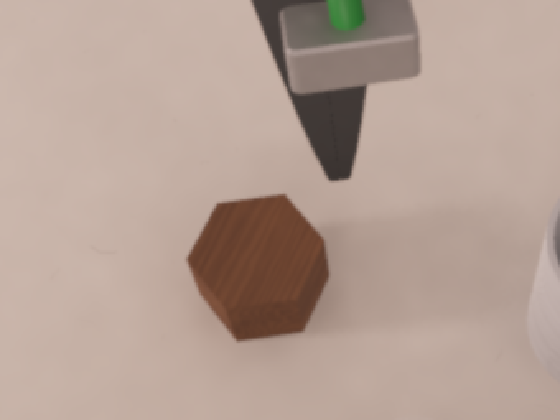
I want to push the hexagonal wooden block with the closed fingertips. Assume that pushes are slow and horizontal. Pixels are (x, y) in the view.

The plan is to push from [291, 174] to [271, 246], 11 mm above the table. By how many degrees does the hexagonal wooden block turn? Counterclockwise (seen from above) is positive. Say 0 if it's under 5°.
0
